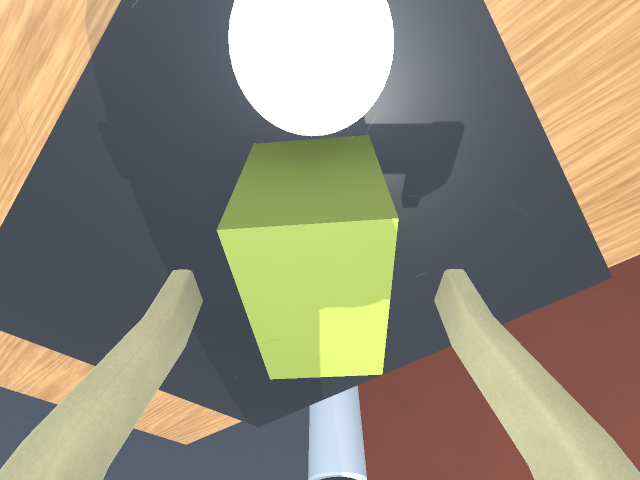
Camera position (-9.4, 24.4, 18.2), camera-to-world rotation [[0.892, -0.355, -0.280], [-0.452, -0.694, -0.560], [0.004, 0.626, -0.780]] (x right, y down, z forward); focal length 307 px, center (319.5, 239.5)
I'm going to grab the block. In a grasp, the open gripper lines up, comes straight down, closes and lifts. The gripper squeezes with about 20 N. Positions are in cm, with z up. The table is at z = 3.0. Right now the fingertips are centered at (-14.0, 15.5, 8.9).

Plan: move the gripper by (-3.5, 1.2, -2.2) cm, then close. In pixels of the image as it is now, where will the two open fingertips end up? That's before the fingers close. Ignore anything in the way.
(142, 261) and (351, 261)

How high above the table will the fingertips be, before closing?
3.7 cm

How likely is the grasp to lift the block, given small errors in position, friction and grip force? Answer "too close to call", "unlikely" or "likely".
unlikely

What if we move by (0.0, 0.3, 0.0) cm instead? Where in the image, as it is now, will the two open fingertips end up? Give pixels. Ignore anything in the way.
(194, 283) and (438, 282)

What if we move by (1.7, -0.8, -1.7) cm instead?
(247, 258) and (467, 258)

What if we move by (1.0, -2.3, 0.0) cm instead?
(247, 310) and (471, 309)

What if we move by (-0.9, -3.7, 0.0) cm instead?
(231, 336) and (437, 335)
